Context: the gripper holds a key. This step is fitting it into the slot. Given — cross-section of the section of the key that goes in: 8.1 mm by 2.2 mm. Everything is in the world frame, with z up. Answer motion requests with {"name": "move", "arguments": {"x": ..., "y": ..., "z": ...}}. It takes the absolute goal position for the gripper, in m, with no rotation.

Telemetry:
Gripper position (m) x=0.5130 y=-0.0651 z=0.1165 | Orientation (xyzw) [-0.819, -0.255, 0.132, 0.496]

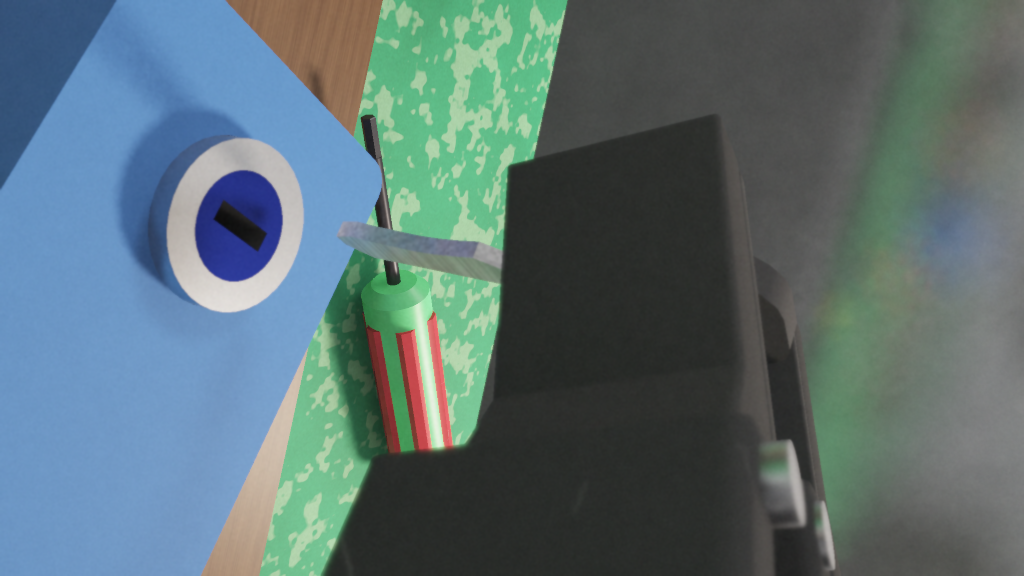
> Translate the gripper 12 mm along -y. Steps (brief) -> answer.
Now at x=0.5130 y=-0.0651 z=0.1165
Move by x=0.0000 y=-0.0120 z=0.0000
x: 0.5130 + 0.0000 = 0.5130
y: -0.0651 - 0.0120 = -0.0771
z: 0.1165 + 0.0000 = 0.1165
Answer: {"name": "move", "arguments": {"x": 0.5130, "y": -0.0771, "z": 0.1165}}
